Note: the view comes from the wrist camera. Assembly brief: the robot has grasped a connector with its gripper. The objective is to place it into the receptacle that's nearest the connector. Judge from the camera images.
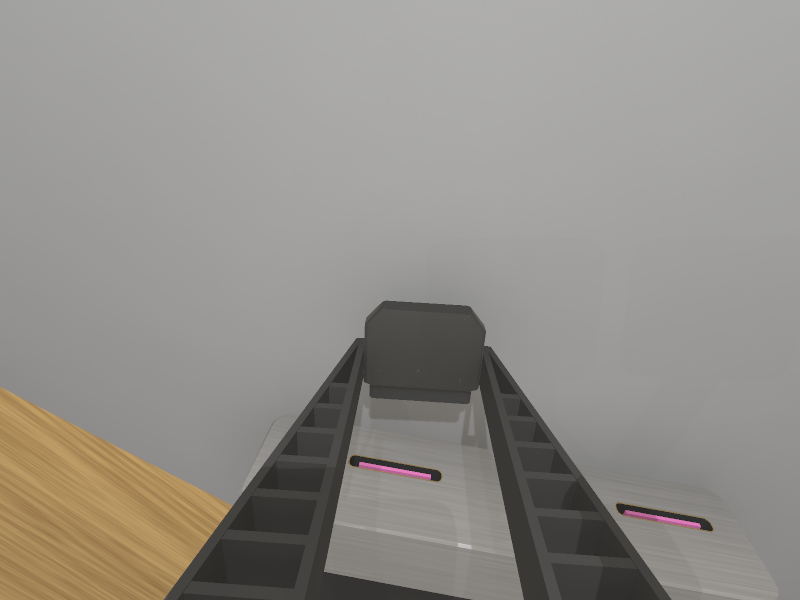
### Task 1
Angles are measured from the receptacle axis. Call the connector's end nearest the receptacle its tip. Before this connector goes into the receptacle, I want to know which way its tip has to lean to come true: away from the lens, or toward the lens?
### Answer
Away from the lens
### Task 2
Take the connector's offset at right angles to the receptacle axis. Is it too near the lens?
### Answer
No
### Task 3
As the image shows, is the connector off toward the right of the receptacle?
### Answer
Yes
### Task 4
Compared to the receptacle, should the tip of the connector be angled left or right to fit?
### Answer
Left.
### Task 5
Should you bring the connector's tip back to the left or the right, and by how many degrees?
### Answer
The left, 6°
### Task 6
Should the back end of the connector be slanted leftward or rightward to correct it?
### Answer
It should be slanted rightward.
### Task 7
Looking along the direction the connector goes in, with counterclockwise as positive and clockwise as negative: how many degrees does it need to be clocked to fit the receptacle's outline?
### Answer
-3°
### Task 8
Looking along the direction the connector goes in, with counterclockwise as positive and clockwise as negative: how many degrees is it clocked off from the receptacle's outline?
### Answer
3°
